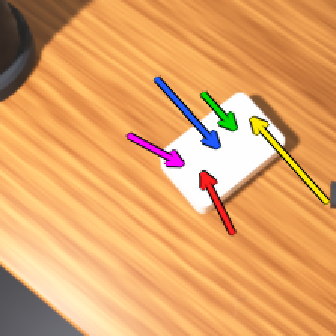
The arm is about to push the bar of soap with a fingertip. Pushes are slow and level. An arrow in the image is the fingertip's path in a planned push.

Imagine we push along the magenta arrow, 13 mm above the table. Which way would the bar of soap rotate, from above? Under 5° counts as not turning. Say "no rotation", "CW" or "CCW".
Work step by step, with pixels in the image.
The push goes from (129, 135) to (181, 163).
In the image, it goes mostly right.
The center of mass is at (221, 153).
The push's line passes below the center of mass.
Pushing right, below the center of mass, turns it counterclockwise.
Answer: CCW
